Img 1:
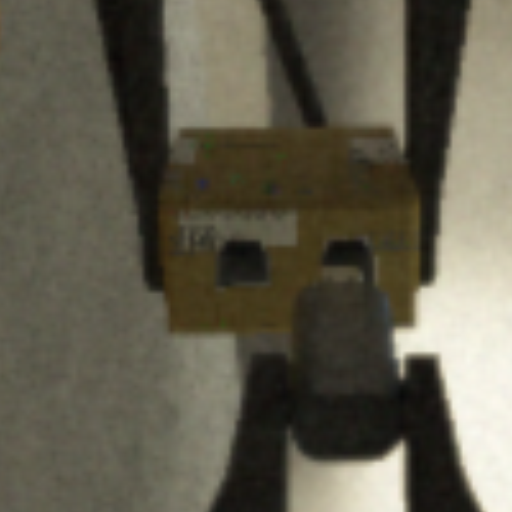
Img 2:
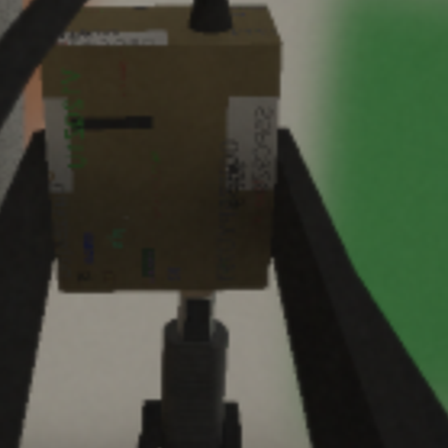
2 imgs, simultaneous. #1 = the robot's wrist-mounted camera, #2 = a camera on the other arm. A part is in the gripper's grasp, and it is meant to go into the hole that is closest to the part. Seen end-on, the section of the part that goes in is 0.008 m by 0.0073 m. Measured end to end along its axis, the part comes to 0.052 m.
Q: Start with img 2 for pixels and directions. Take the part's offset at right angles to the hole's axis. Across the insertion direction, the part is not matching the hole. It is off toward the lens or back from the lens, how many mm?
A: Back from the lens, 1.9 mm.

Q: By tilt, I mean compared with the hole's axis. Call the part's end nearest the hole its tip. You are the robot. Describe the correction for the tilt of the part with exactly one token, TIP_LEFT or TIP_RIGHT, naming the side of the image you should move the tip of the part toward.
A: TIP_LEFT

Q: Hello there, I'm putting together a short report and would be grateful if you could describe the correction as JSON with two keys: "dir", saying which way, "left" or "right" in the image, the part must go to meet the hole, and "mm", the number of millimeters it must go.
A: {"dir": "right", "mm": 1.8}

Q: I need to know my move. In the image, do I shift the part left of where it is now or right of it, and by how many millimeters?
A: Right of it, 1.8 mm
